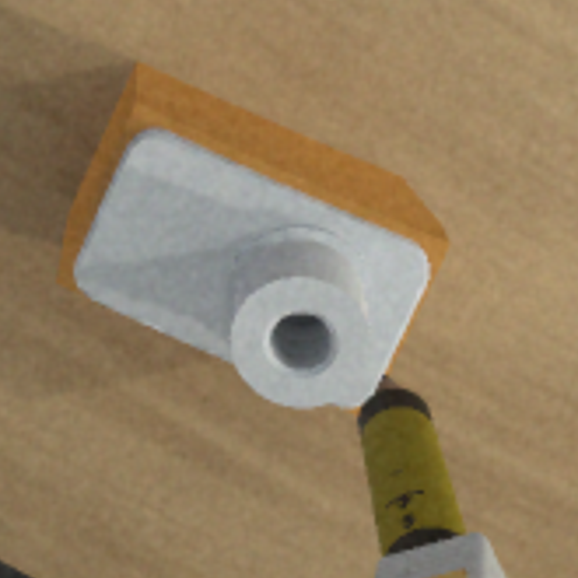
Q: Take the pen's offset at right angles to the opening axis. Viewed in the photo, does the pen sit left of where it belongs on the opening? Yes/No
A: No
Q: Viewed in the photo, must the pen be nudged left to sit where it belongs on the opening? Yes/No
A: Yes
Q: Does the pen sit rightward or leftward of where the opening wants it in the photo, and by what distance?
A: Rightward, 11.5 mm
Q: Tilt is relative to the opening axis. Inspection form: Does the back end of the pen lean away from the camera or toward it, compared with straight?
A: The back end leans 5° away from the camera.
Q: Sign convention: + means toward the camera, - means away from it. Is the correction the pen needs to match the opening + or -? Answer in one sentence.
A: The correction is -.
